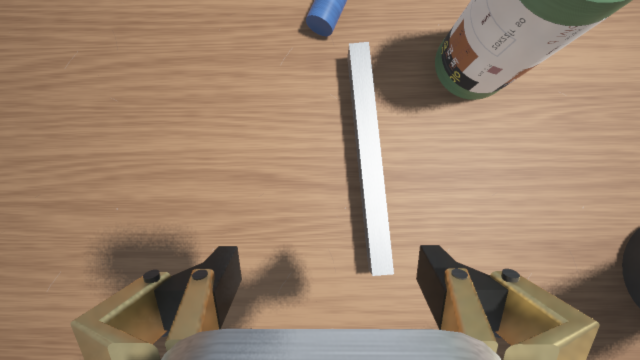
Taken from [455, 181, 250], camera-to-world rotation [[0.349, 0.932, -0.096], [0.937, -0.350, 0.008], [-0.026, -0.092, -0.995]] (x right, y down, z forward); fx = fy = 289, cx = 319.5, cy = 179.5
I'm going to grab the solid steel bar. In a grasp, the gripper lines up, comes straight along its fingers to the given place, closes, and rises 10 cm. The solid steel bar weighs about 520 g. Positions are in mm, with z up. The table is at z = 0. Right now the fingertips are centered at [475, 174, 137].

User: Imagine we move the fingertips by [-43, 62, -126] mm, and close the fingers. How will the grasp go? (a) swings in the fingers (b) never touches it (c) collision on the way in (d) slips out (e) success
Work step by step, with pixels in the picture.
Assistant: Open fingertips: [338, 158] and [420, 157]
Their height above the table: 10 mm
Way in: clear.
The fingers overlap it by 17 mm from their tips.
Width at the pads: 16 mm
Once gripped, the pads press on it head-on.
Weight: about 520 g
Center of mass: [368, 156]
The pads can hold that.
Answer: e
